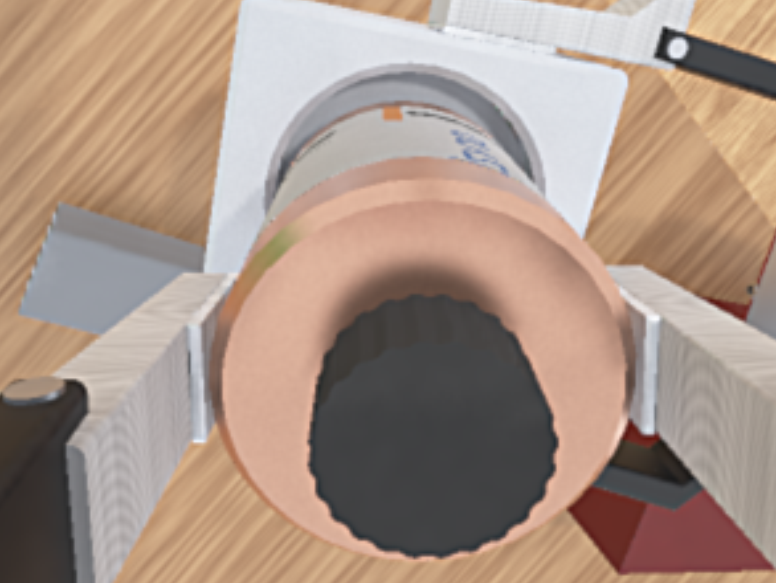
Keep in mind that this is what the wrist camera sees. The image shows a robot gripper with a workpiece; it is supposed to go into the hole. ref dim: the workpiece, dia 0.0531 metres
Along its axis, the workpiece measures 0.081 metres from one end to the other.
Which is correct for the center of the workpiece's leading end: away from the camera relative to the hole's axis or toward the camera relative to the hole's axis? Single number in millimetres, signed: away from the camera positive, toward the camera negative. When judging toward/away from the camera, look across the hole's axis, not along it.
3.1

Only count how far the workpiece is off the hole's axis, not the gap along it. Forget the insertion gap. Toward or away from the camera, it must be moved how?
Toward the camera

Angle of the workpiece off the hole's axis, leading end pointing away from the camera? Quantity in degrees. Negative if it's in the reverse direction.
1

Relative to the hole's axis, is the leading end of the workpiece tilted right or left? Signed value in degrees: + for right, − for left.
1
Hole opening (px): [406, 206]
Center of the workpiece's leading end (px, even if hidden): [400, 222]
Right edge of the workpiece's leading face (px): [512, 197]
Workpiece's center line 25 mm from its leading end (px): [406, 264]
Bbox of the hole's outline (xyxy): [273, 73, 535, 326]
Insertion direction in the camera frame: [-0.04, -0.28, 0.96]
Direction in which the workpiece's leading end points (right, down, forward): [-0.02, -0.27, 0.96]
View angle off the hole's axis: 17°
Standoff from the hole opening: 0.7 mm
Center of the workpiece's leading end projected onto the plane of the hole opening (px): [400, 221]
